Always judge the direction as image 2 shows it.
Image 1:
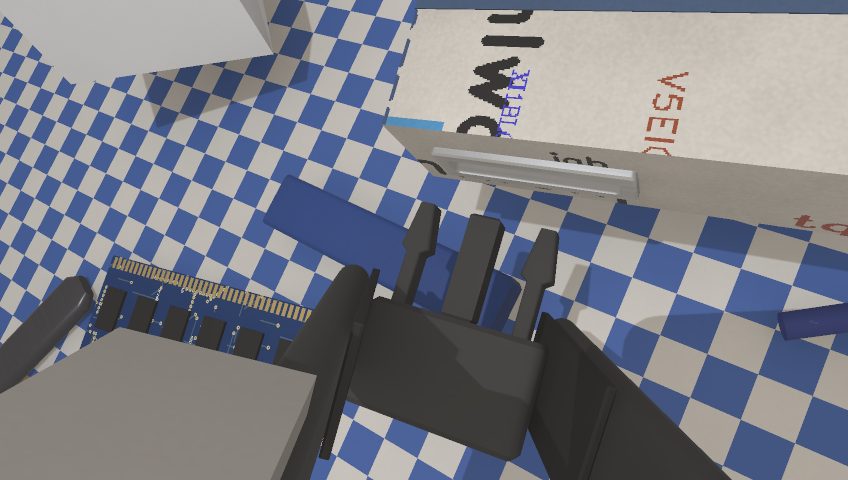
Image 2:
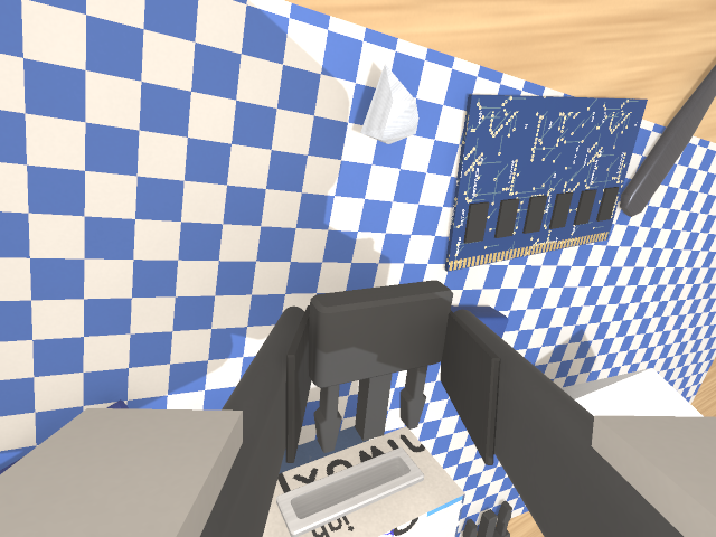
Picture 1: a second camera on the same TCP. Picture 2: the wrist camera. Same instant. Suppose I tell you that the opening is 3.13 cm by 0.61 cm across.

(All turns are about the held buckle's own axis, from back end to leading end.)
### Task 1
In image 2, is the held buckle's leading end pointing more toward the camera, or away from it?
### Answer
Away
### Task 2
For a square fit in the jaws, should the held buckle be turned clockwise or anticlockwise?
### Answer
Clockwise
